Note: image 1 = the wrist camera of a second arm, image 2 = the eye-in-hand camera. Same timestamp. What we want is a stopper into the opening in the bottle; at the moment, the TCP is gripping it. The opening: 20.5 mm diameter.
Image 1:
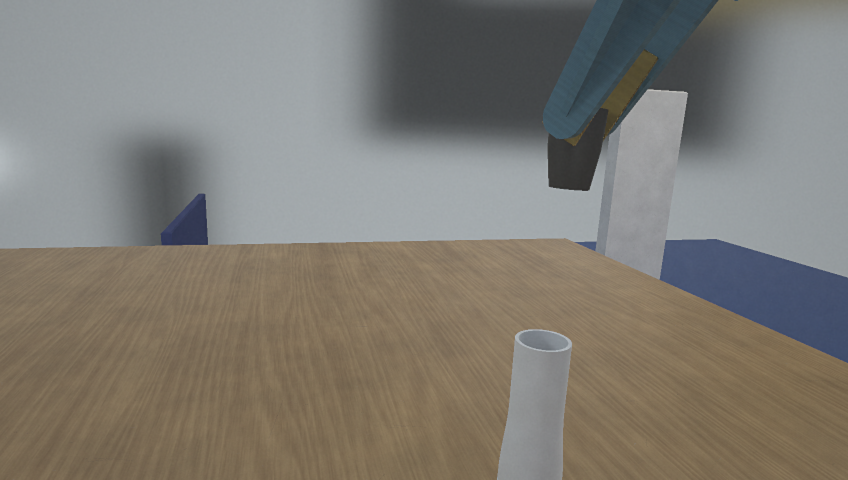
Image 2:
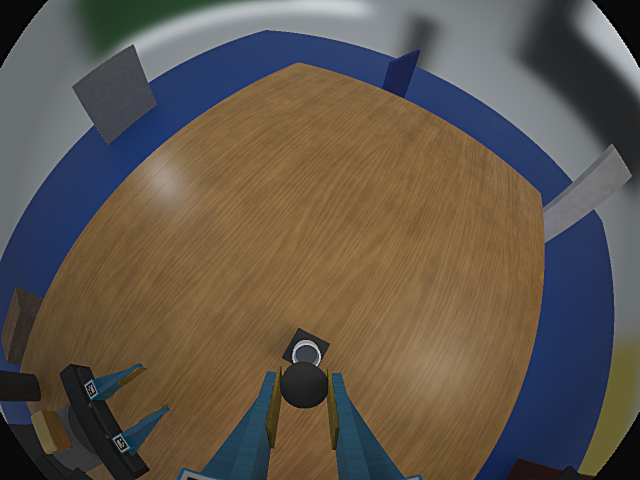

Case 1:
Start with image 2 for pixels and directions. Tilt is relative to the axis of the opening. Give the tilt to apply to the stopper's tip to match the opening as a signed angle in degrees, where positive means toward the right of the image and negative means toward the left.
+2.8°

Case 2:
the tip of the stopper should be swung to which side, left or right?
right

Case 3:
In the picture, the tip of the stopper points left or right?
left

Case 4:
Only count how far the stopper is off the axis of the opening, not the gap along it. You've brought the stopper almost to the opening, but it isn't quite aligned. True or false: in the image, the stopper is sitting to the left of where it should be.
True

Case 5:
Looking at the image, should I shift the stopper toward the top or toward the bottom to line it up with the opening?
Shift it toward the top of the image.
